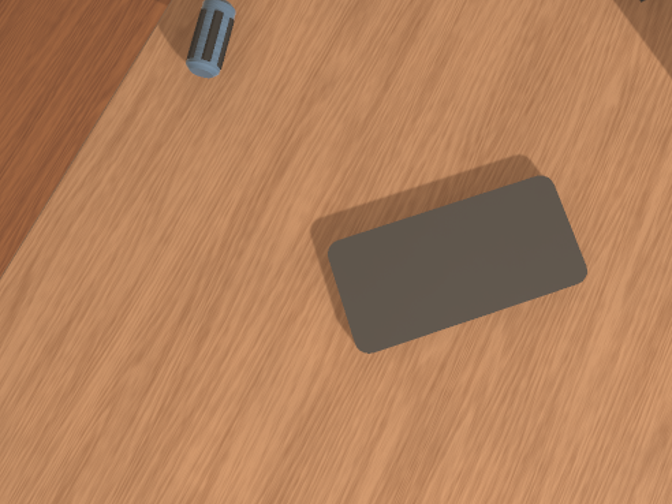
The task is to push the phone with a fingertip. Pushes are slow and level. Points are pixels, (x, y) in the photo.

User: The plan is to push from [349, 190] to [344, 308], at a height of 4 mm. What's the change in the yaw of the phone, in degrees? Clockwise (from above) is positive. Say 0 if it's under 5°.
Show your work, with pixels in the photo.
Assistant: In the photo, it goes mostly down.
The center of mass is at [456, 262].
The push's line passes left of the center of mass.
Pushing down, left of the center of mass, turns it counterclockwise.
Answer: -26
